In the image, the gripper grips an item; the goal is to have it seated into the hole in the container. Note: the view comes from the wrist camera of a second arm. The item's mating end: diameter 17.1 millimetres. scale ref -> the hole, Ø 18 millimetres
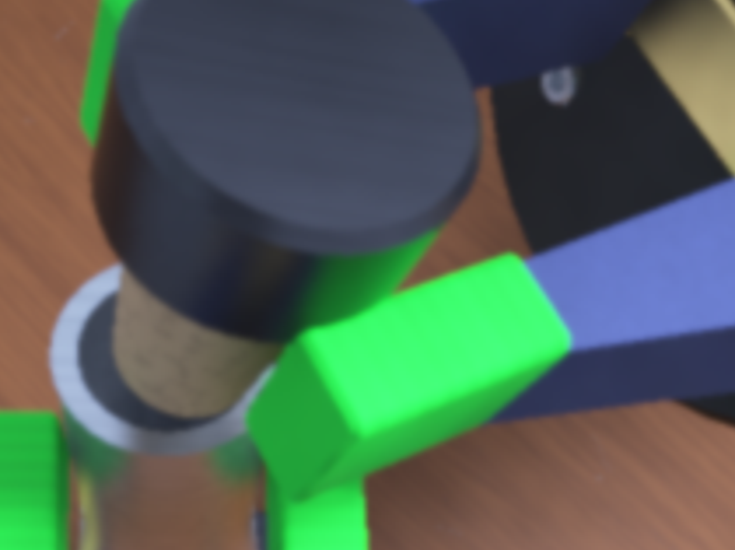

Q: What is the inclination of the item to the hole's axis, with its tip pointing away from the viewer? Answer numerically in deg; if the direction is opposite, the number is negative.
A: 2
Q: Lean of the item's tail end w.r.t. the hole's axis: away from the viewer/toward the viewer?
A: Toward
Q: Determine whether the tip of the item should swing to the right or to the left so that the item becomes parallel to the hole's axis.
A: Right
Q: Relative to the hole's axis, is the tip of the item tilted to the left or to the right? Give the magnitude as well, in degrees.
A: 12° left
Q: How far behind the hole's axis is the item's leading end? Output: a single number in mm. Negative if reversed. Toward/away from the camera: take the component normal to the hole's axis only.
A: -3
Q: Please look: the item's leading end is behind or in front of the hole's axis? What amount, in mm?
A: 3 mm in front
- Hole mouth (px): [167, 350]
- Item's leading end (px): [186, 350]
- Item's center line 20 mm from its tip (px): [248, 214]
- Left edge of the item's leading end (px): [113, 340]
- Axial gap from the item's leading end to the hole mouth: 5 mm
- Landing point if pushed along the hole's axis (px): [185, 378]
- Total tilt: 12°
